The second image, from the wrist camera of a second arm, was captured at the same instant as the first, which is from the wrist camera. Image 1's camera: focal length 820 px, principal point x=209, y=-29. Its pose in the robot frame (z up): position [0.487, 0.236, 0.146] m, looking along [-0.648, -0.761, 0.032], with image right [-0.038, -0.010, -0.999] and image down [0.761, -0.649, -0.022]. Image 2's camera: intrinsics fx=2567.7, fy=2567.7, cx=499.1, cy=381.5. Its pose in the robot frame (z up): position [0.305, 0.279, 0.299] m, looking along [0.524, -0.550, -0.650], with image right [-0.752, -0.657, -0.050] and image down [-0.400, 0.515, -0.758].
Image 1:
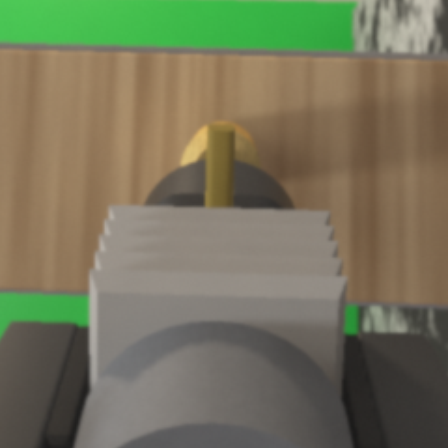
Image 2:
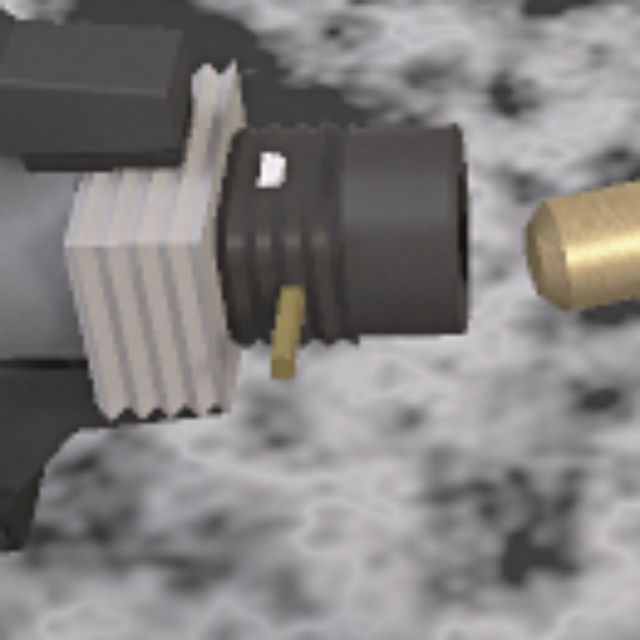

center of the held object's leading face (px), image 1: x=218, y=233
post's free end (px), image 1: x=220, y=170
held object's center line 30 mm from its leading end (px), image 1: x=215, y=396
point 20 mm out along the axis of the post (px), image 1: x=217, y=190
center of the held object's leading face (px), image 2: x=462, y=229
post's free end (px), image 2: x=533, y=261
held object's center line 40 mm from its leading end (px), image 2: x=58, y=241
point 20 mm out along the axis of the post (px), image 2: x=331, y=305
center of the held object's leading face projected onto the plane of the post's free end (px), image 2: x=512, y=219
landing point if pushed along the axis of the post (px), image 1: x=219, y=226
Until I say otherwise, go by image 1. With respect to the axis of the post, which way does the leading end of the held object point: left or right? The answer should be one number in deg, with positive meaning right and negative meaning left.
0
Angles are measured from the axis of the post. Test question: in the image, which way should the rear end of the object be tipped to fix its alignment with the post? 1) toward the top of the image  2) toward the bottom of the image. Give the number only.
1
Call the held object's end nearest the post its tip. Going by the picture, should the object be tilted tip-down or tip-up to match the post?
tip-down
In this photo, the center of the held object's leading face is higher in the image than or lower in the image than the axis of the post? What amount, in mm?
lower, 7 mm
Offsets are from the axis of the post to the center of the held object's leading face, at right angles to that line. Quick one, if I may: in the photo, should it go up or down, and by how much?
Up, 7 mm
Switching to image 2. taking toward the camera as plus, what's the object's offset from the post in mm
-6 mm
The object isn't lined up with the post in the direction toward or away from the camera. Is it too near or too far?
Too far
